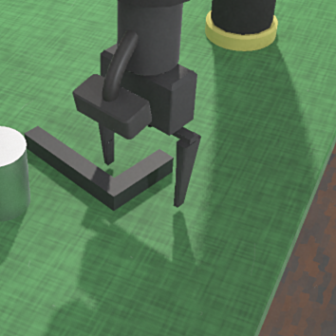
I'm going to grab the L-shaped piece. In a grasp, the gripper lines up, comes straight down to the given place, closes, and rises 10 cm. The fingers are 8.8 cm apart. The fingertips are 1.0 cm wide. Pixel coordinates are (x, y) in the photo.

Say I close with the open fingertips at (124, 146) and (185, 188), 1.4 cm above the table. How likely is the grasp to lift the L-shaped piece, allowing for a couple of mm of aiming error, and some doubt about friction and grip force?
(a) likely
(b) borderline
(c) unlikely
a
